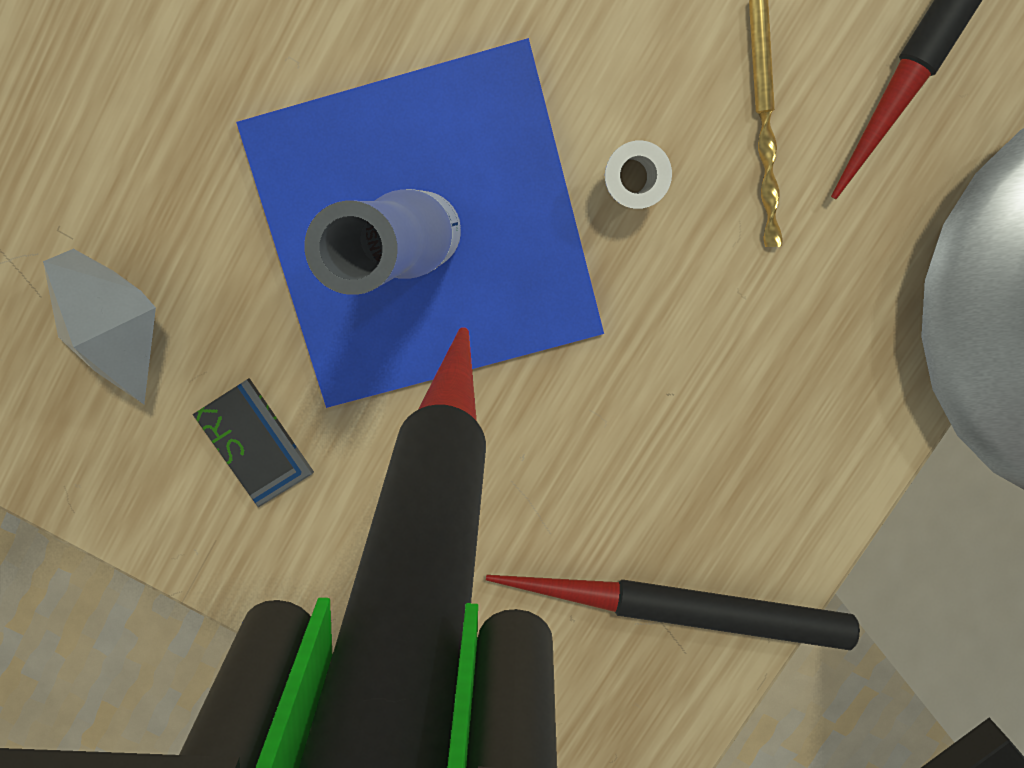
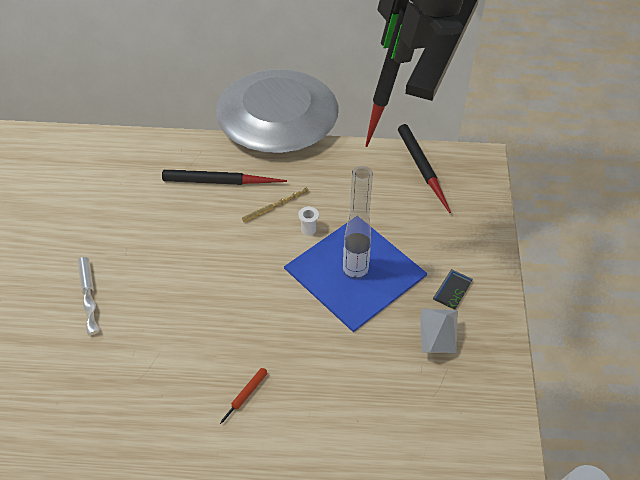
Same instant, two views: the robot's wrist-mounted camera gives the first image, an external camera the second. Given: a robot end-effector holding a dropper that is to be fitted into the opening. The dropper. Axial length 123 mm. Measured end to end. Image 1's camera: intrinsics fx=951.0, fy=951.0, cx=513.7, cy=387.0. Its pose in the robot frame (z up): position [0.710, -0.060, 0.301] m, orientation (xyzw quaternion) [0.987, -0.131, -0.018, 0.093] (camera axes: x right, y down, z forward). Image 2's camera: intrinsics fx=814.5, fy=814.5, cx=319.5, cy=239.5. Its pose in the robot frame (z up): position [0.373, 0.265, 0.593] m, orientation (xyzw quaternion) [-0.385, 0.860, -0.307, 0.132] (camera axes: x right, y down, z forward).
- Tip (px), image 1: [463, 332]
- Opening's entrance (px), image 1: [350, 248]
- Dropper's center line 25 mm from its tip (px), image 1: [452, 388]
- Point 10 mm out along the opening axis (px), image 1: [340, 250]
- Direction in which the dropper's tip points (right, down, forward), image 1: [0.02, -0.39, 0.92]
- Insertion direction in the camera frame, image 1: [0.01, -0.19, 0.98]
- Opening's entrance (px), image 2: [362, 173]
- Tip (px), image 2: [366, 146]
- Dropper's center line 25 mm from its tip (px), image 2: [374, 121]
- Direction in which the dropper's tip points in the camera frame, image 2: [-0.20, 0.68, 0.70]
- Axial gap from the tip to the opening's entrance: 6 mm
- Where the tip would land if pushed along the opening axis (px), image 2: [366, 151]
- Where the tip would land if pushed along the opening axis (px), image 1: [465, 328]
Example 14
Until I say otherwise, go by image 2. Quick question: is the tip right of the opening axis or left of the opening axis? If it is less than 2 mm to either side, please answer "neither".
neither
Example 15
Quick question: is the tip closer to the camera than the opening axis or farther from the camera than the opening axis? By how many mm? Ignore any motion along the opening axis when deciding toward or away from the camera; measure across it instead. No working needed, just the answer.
25 mm farther
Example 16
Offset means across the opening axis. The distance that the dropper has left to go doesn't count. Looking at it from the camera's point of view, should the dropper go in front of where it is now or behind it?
front
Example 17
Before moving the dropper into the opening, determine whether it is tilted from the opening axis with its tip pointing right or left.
Left
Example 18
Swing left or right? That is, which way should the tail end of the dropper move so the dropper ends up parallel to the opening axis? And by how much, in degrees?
10° left
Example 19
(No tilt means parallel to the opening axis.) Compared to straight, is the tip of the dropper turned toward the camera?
Yes
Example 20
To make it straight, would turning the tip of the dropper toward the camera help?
No
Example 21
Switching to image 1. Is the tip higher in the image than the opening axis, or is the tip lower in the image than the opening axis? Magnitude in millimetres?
14 mm lower
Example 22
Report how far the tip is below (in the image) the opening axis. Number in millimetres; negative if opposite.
14
